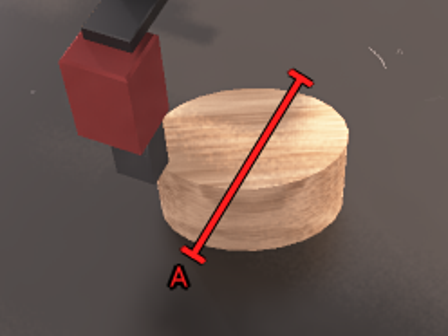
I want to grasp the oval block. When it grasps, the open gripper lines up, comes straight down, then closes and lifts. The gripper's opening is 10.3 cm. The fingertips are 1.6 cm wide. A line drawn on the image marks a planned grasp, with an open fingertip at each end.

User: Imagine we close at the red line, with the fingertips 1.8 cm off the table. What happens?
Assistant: It's held firmly, and lifts cleanly.
